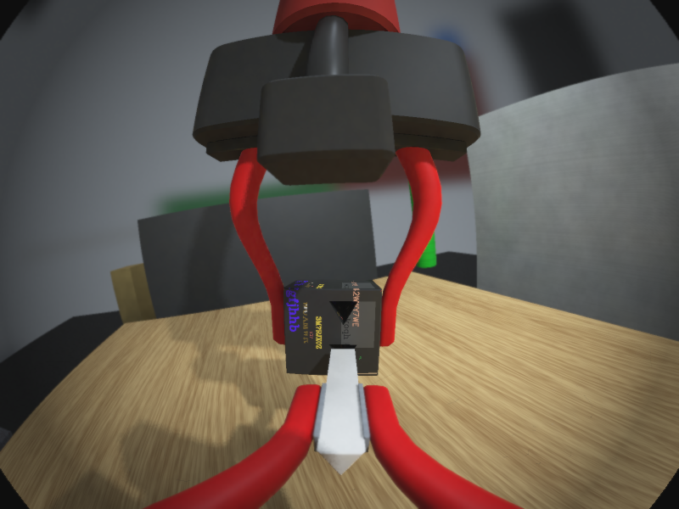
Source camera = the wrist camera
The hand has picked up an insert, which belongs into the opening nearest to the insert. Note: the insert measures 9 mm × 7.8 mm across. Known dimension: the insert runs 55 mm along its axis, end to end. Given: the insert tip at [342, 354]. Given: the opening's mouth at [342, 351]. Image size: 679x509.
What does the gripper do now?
It's lined up and straight, so slide it straight in.
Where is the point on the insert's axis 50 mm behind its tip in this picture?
[341, 444]
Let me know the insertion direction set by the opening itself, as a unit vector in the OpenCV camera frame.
[0.02, 0.00, 1.00]
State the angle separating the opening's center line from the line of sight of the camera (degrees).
23°
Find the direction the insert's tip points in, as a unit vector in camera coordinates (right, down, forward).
[0.02, 0.00, 1.00]
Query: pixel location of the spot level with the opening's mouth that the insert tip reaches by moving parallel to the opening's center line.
[342, 351]
